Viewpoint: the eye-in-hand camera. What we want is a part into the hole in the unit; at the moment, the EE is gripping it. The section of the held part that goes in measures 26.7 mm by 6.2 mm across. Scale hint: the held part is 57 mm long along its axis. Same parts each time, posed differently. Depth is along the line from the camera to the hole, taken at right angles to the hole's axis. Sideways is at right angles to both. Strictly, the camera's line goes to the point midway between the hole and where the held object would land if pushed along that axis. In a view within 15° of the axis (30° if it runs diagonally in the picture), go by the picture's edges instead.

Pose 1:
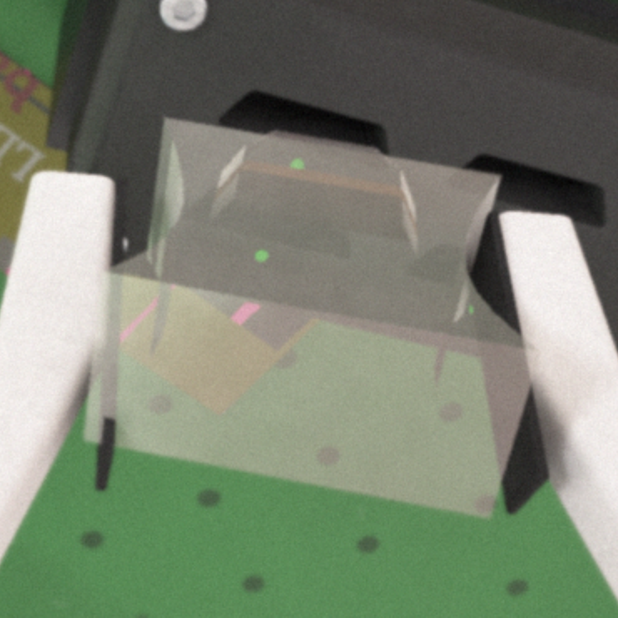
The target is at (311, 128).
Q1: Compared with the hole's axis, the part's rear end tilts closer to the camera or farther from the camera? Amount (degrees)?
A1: closer, 5 degrees

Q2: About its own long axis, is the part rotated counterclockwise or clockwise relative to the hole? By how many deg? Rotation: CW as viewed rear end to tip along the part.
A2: counterclockwise, 11 degrees
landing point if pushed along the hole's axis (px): (312, 126)
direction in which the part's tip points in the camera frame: [0.13, -0.41, 0.90]

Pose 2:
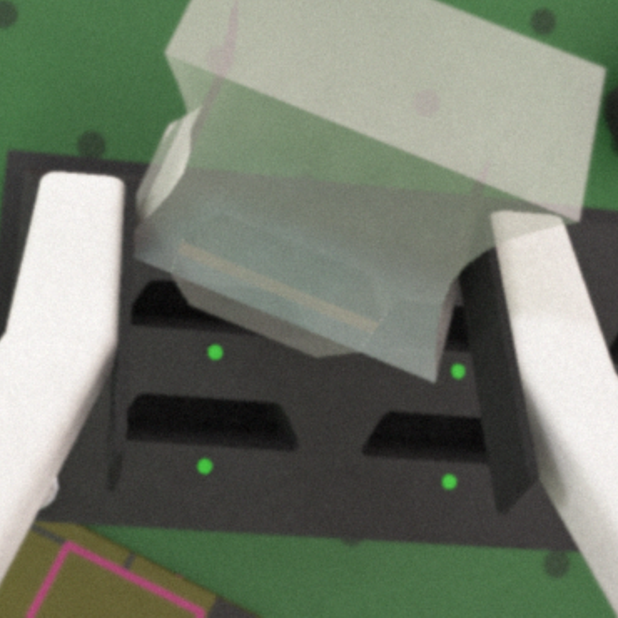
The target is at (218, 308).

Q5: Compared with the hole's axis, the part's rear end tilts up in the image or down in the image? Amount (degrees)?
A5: up, 31 degrees

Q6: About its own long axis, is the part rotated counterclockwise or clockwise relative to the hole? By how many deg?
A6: clockwise, 20 degrees
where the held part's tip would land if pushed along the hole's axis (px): (244, 310)
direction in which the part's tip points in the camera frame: [-0.19, 0.56, 0.80]

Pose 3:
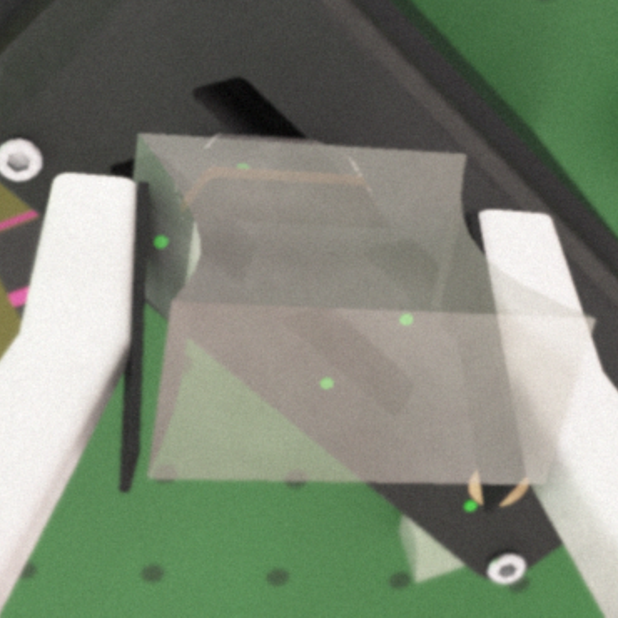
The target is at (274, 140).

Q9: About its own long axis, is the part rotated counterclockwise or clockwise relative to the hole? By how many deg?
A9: counterclockwise, 39 degrees
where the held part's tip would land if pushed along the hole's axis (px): (265, 149)
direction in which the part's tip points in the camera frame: [-0.13, -0.41, 0.90]

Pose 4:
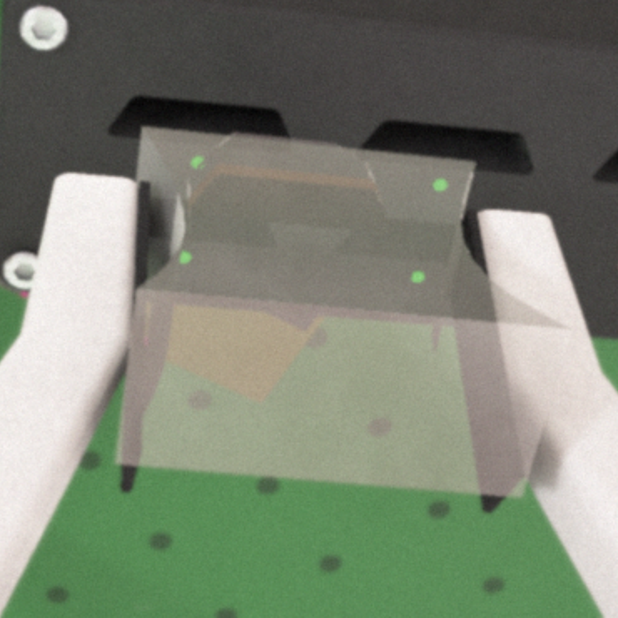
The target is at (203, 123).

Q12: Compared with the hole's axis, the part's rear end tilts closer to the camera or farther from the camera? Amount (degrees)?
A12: closer, 2 degrees

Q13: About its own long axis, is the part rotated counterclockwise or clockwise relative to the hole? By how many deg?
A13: 0 degrees
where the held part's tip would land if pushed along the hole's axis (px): (276, 130)
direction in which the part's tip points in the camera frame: [-0.03, -0.41, 0.91]

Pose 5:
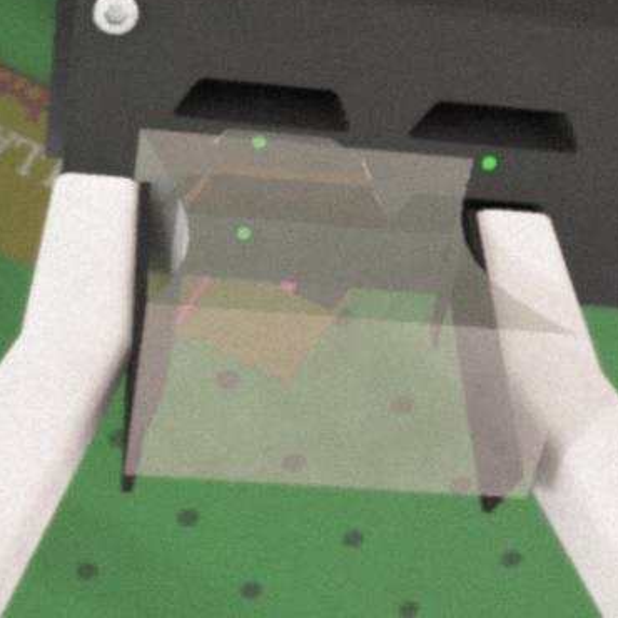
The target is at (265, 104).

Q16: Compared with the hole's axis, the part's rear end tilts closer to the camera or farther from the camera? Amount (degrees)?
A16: 0 degrees

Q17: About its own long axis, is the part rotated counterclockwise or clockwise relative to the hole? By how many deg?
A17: 0 degrees
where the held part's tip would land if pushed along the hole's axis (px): (265, 104)
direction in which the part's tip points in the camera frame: [-0.06, -0.44, 0.90]

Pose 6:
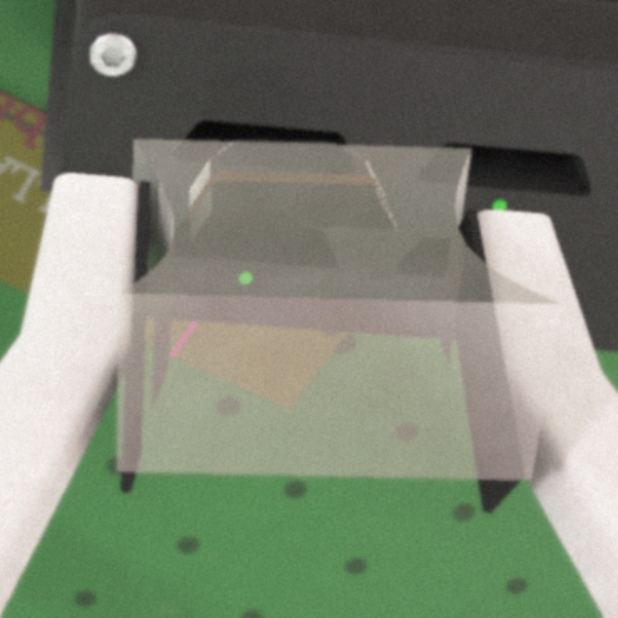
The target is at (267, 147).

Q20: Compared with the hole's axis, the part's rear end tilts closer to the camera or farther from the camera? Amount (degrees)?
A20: closer, 4 degrees

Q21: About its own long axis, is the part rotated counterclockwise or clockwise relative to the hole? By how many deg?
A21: counterclockwise, 5 degrees
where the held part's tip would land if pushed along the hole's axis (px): (278, 136)
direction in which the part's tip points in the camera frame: [-0.01, -0.38, 0.92]

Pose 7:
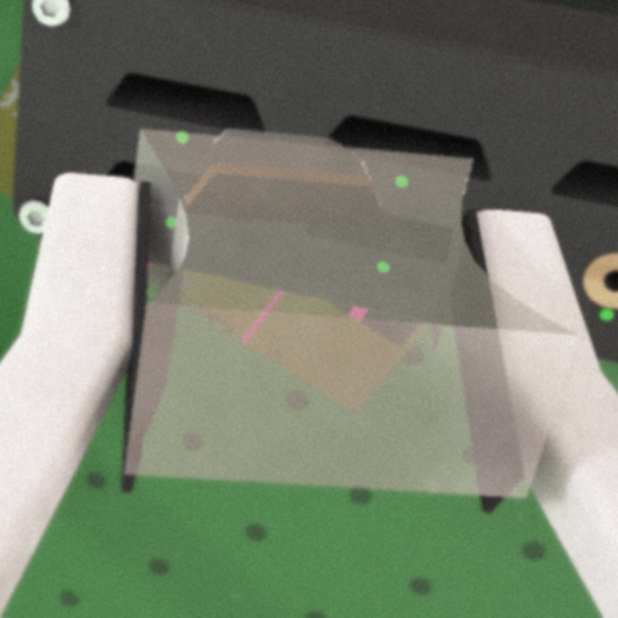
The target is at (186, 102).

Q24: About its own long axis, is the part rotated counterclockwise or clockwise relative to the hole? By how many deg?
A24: clockwise, 1 degree
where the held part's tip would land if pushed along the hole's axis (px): (301, 84)
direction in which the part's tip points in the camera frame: [-0.06, -0.44, 0.90]

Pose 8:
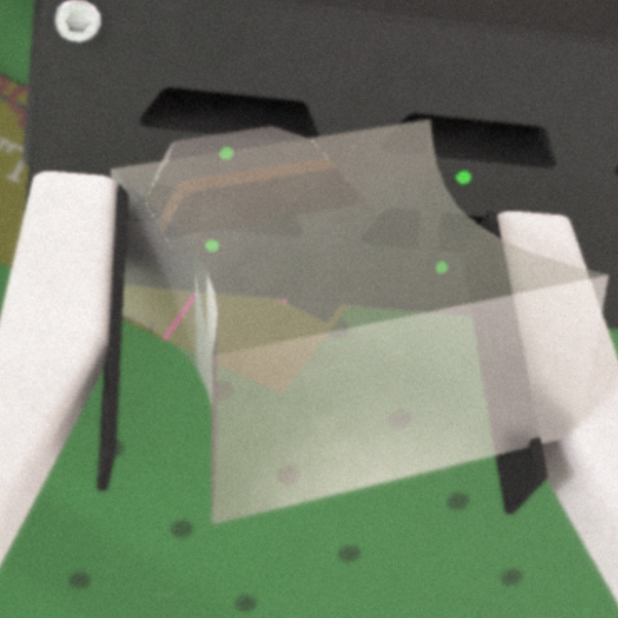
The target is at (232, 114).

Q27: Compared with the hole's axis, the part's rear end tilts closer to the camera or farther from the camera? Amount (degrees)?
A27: farther, 3 degrees

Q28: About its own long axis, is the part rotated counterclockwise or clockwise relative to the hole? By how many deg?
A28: counterclockwise, 8 degrees
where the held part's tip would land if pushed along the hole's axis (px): (219, 113)
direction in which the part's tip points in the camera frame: [-0.31, -0.43, 0.85]
